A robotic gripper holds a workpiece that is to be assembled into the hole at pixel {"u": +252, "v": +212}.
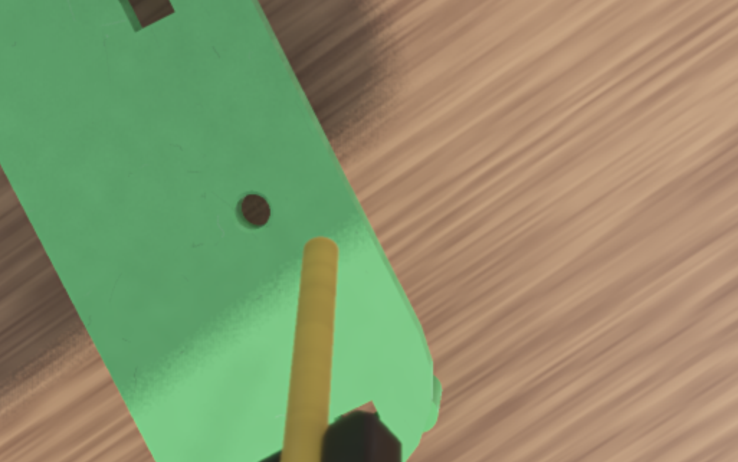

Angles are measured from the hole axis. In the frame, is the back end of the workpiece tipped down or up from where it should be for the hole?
down

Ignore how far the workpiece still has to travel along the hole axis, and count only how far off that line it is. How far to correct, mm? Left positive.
10.0 mm

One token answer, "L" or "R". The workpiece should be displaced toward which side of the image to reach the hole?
L

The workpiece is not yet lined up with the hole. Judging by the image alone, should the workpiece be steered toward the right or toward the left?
Toward the left

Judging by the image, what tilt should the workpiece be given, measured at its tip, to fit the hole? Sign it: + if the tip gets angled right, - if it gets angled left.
5°

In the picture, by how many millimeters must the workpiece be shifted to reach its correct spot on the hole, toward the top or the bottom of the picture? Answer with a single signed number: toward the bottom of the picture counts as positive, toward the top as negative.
-3.3 mm

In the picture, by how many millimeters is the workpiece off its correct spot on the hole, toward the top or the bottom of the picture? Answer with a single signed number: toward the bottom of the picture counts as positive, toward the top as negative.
+3.3 mm
